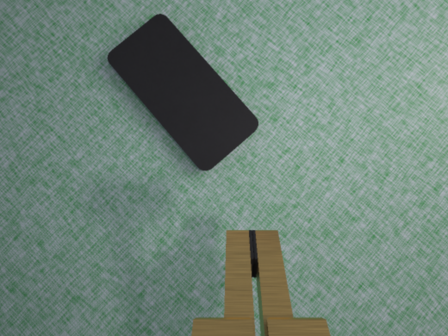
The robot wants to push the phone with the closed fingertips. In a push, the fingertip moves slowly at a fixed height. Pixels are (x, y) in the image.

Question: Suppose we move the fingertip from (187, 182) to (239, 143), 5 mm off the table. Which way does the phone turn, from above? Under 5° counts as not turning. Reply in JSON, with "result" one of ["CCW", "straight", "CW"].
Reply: {"result": "CCW"}
